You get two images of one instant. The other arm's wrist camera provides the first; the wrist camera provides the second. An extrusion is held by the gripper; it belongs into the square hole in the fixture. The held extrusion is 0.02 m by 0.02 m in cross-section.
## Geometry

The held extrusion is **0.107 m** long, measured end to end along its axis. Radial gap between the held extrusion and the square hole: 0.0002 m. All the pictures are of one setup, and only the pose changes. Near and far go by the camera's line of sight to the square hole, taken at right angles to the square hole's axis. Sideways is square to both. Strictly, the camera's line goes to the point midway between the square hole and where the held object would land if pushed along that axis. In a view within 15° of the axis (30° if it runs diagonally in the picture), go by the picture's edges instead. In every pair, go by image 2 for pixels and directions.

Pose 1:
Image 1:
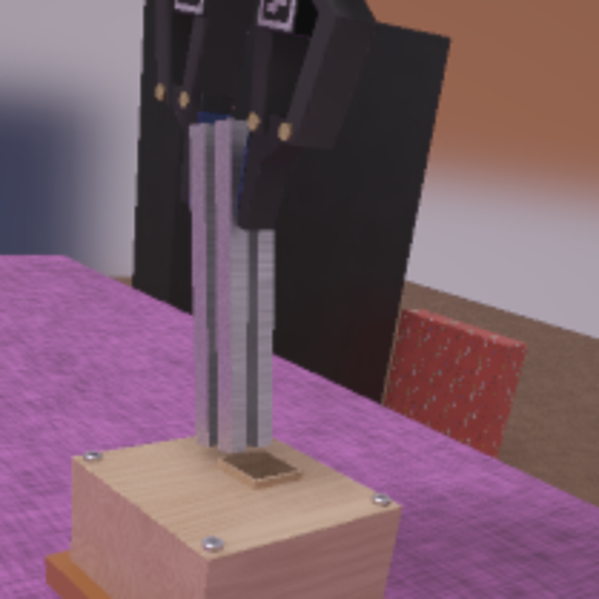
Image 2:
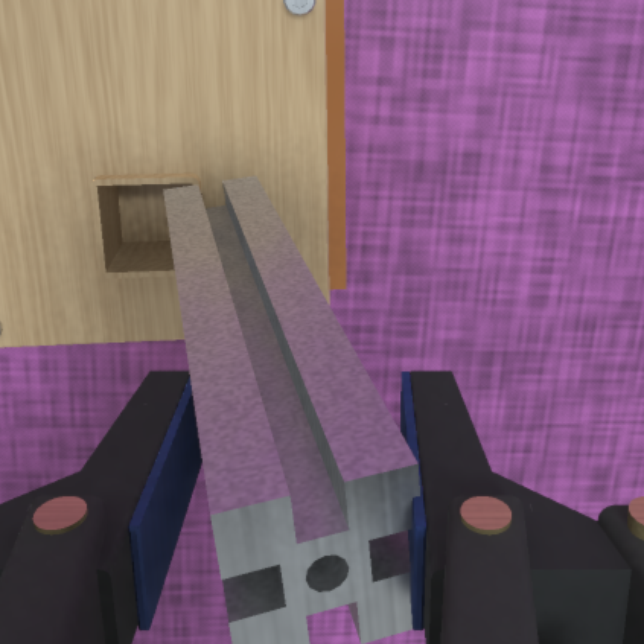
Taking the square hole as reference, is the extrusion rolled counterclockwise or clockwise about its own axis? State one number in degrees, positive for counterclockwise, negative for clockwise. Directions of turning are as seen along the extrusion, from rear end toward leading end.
5

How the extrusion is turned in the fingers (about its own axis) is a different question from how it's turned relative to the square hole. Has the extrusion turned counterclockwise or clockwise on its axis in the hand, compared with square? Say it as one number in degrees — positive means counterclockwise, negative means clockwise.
5
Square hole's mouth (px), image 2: [148, 228]
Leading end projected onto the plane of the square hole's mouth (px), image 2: [217, 222]

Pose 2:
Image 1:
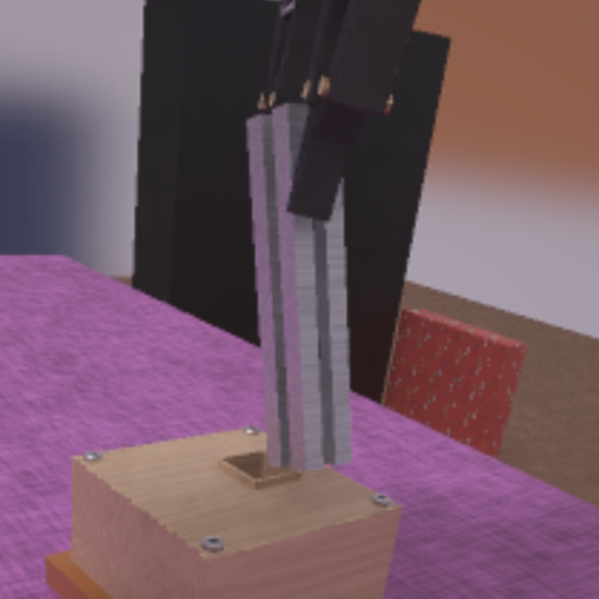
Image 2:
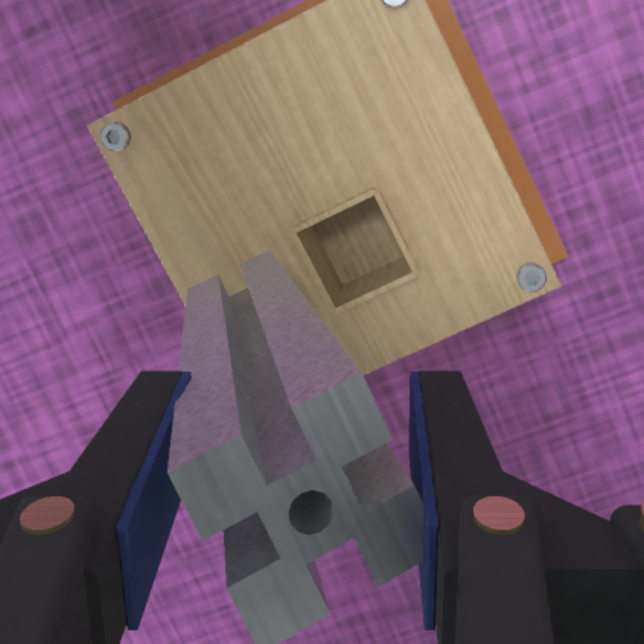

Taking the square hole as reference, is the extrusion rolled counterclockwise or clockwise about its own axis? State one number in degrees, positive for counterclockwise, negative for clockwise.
-2

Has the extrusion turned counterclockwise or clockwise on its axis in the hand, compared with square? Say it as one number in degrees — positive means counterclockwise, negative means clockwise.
25
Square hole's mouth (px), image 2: [354, 252]
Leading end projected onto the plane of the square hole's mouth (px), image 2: [256, 295]
